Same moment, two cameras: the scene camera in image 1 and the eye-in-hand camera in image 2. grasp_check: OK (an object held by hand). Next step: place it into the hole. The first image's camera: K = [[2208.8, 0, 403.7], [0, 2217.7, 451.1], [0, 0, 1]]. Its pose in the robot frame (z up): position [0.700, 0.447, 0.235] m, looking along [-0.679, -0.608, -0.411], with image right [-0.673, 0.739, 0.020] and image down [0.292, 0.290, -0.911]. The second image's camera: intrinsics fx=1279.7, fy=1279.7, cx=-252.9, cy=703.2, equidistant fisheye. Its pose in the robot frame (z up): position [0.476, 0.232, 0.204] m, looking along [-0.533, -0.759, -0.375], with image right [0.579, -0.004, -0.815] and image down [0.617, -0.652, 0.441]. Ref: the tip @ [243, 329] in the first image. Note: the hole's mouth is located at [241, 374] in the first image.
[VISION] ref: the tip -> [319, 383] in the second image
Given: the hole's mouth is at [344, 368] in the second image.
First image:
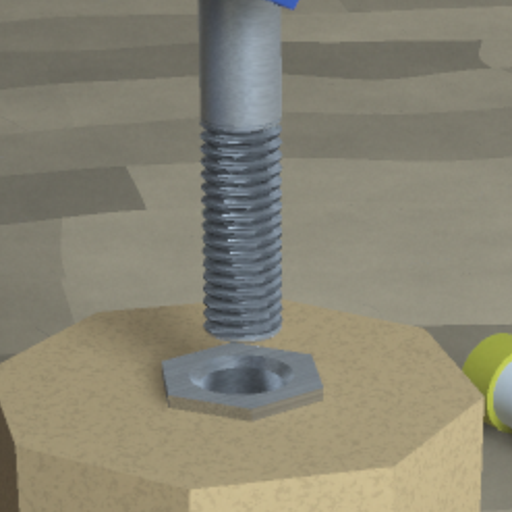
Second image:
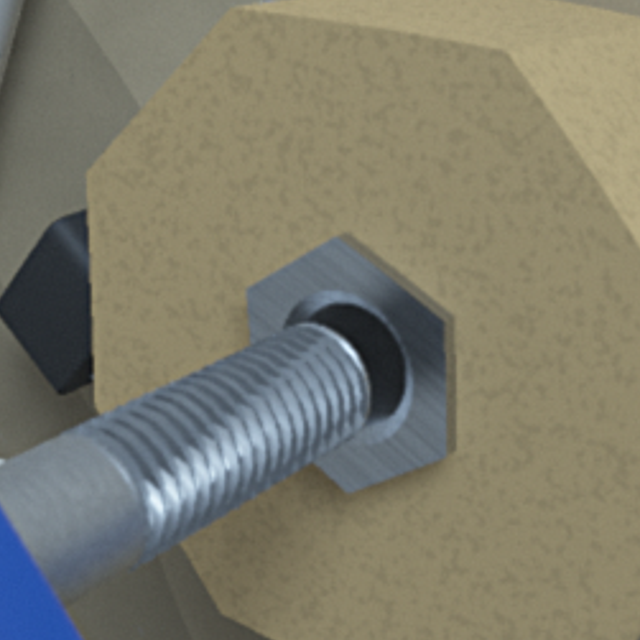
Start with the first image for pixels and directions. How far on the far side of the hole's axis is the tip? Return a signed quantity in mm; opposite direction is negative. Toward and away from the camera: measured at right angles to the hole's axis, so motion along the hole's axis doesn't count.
-4.0
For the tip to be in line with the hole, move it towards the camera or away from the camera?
Away
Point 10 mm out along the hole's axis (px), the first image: [241, 327]
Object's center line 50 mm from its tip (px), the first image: [240, 81]
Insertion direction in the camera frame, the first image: [-0.02, 0.91, 0.41]
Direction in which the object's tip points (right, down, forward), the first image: [-0.02, 0.91, 0.41]
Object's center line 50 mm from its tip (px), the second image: [40, 532]
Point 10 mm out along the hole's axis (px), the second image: [303, 390]
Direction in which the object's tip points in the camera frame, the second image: [0.82, -0.44, 0.37]
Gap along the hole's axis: 11.3 mm
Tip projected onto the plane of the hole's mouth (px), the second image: [366, 358]
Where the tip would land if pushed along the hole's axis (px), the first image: [243, 382]
